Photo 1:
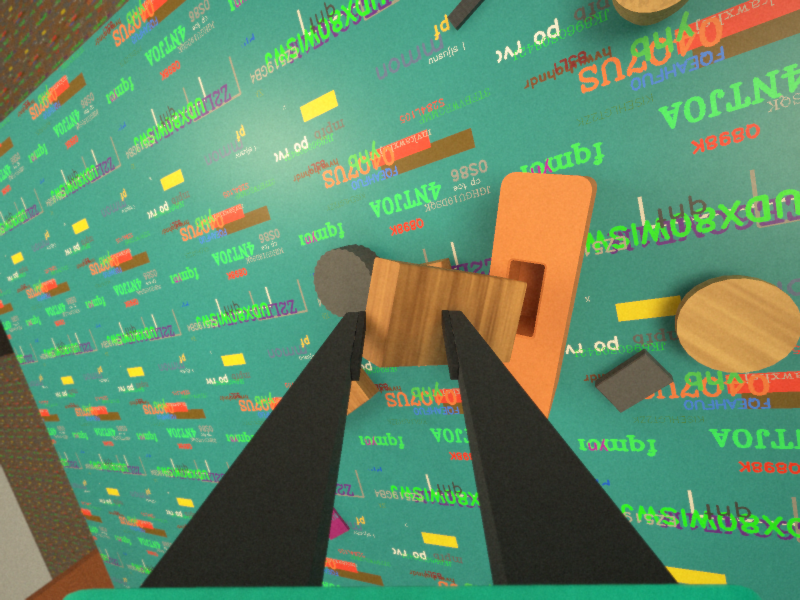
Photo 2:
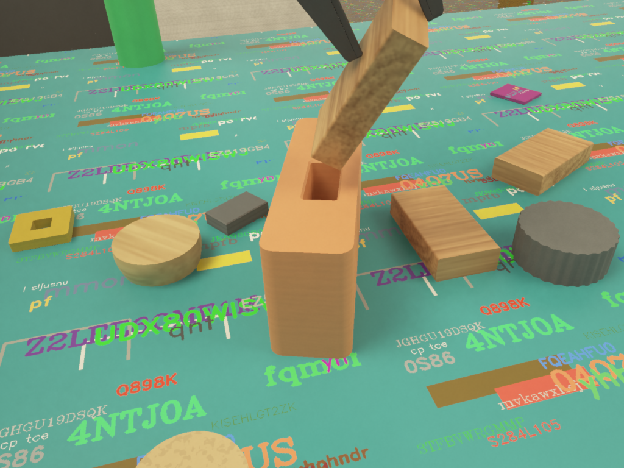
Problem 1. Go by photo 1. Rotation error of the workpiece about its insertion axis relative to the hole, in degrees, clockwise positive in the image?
-2

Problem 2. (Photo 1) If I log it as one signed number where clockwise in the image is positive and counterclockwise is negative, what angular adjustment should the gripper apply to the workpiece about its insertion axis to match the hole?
2°

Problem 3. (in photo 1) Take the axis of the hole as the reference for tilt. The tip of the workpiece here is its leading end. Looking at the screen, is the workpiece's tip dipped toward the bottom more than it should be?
Yes

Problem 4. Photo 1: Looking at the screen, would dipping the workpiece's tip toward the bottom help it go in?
No

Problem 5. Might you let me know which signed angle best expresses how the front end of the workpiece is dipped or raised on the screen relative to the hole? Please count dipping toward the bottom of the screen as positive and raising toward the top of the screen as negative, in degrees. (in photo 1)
+14°

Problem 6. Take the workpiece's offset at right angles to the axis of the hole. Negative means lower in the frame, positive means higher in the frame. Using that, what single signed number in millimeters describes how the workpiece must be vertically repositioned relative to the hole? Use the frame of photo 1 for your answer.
+4.3 mm

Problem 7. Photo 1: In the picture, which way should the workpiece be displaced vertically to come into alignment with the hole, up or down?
Up

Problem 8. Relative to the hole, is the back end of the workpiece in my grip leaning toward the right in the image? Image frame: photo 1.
No

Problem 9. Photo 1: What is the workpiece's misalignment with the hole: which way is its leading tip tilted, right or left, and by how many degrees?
Right, 27 degrees

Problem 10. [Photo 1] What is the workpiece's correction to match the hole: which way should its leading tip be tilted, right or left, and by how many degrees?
Left, 27 degrees

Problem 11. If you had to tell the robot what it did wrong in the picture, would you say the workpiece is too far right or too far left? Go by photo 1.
I'd say it's too far left.

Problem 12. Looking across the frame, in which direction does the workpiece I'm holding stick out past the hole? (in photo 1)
To the left.

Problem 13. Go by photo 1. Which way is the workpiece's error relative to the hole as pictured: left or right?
Left
